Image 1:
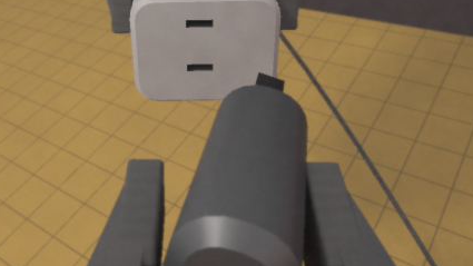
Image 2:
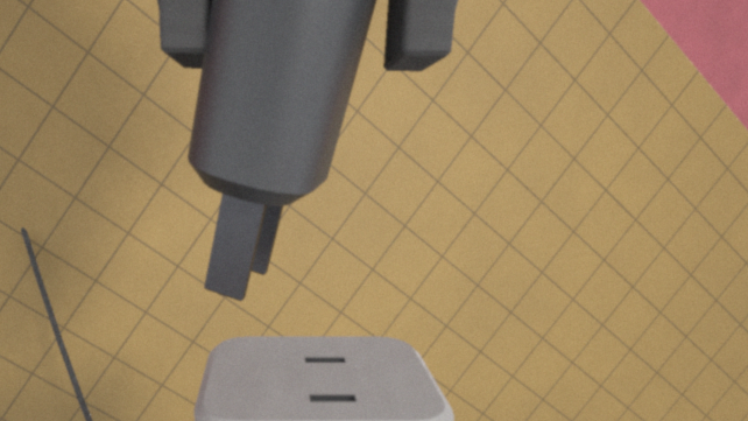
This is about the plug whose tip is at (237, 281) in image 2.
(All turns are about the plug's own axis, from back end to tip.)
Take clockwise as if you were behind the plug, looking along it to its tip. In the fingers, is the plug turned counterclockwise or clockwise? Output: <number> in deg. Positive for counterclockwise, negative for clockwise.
-13

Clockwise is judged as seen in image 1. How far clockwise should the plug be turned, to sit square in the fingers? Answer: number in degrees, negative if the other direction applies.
-13
